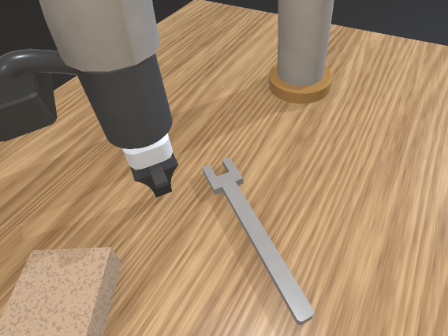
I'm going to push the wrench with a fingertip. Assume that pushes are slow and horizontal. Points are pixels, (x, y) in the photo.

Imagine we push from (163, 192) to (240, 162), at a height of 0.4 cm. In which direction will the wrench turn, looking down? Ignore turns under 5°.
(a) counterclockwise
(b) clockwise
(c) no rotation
b
